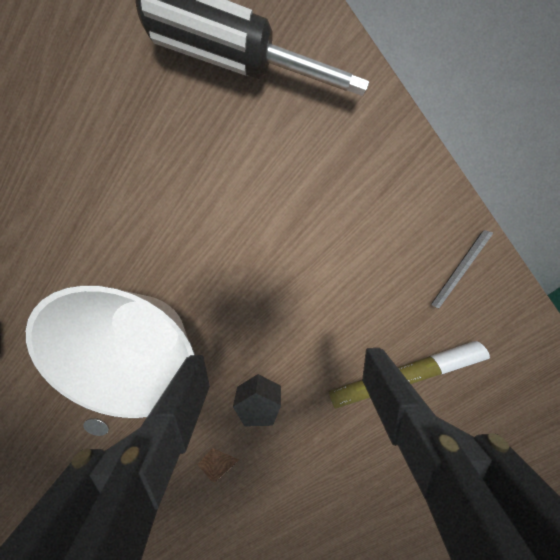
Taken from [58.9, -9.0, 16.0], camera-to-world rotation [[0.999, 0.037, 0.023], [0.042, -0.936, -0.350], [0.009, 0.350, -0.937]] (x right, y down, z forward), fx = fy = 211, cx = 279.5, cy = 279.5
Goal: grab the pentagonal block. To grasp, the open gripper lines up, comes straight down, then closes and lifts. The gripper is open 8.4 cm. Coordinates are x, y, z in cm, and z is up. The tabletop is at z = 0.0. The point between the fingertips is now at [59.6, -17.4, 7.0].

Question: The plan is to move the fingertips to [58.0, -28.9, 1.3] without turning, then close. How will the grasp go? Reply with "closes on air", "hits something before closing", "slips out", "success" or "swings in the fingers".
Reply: success

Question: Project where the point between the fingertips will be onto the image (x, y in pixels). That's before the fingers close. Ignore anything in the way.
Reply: [260, 417]

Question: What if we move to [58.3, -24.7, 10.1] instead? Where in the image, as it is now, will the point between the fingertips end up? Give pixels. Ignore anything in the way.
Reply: [253, 523]

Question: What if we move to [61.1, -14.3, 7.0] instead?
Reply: [318, 318]
